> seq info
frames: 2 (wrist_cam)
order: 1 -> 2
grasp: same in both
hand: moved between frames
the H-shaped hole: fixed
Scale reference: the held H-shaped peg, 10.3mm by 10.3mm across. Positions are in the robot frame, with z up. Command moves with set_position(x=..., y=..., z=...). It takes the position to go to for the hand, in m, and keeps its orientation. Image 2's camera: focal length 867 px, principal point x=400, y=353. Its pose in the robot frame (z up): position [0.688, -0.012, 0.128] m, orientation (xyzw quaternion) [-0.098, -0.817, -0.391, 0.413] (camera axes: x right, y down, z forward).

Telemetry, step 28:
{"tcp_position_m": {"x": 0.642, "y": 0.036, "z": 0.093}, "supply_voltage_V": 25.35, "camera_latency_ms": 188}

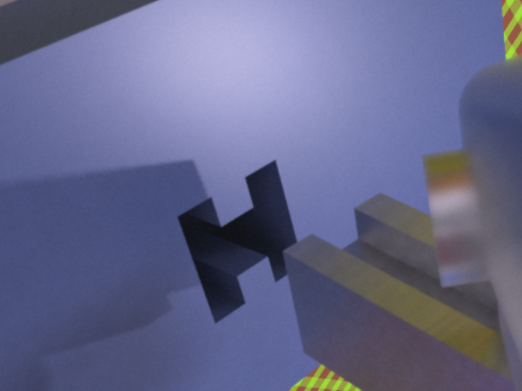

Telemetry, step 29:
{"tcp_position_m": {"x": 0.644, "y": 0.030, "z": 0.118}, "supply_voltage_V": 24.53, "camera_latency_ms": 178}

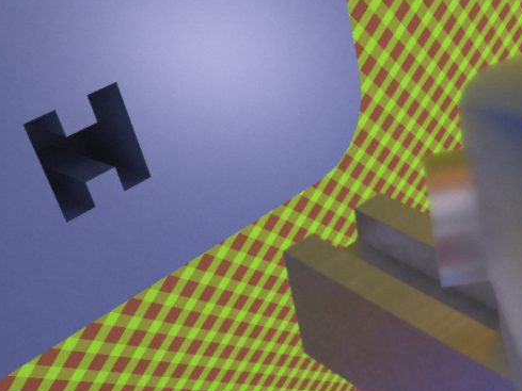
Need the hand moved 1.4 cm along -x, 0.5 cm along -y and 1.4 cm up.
set_position(x=0.630, y=0.025, z=0.132)
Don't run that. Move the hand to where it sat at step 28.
set_position(x=0.642, y=0.036, z=0.093)
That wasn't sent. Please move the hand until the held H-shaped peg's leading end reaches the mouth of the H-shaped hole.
set_position(x=0.643, y=0.039, z=0.083)
